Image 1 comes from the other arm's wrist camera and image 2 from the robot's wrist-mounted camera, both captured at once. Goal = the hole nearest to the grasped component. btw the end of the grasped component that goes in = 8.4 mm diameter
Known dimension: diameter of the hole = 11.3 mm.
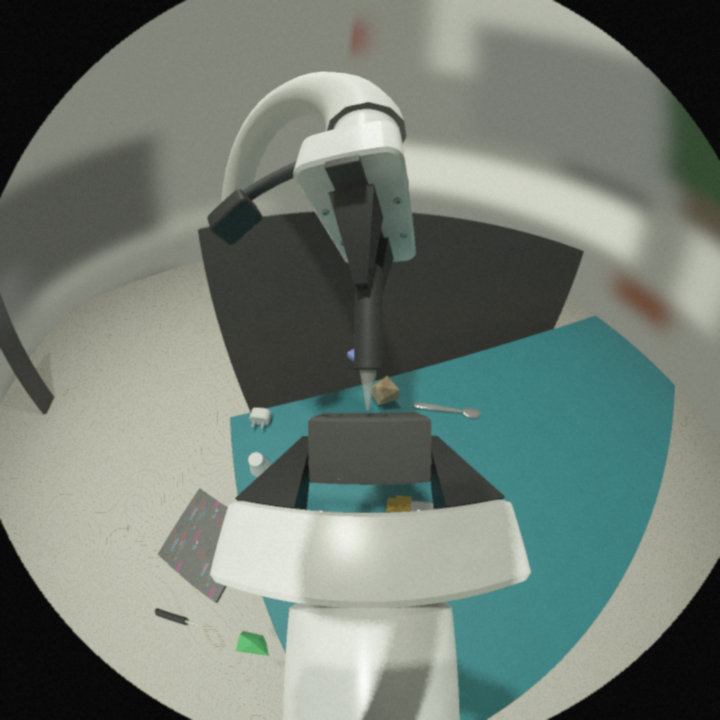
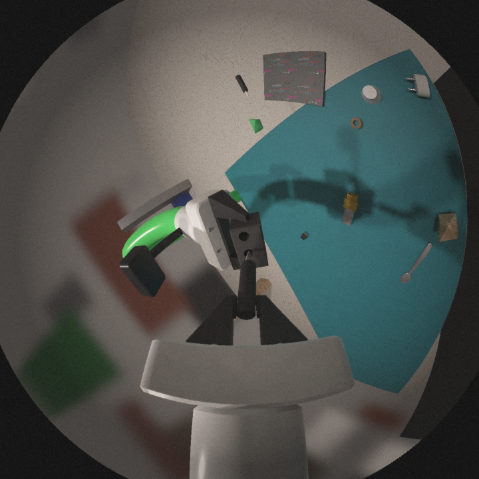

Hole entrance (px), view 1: (377, 415)
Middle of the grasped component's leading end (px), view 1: (367, 409)
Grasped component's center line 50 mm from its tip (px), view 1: (368, 313)
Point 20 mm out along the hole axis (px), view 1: (377, 376)
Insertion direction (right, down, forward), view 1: [0.01, 0.99, -0.14]
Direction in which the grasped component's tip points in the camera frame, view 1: [-0.01, 1.00, -0.09]
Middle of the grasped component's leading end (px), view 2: (249, 251)
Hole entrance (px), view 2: (248, 253)
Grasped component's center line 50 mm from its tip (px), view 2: (247, 288)
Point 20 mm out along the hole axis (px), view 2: (248, 266)
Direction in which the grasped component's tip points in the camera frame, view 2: [0.05, -0.56, 0.82]
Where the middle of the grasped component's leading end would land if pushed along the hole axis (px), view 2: (249, 249)
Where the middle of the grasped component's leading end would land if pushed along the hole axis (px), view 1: (367, 415)

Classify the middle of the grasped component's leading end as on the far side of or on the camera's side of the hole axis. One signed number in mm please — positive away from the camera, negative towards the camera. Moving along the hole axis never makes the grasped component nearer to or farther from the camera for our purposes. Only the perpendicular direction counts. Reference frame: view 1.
1

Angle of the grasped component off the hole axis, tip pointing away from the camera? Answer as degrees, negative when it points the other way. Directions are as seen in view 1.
2.4

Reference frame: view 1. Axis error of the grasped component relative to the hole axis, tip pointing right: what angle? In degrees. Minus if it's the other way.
-0.7
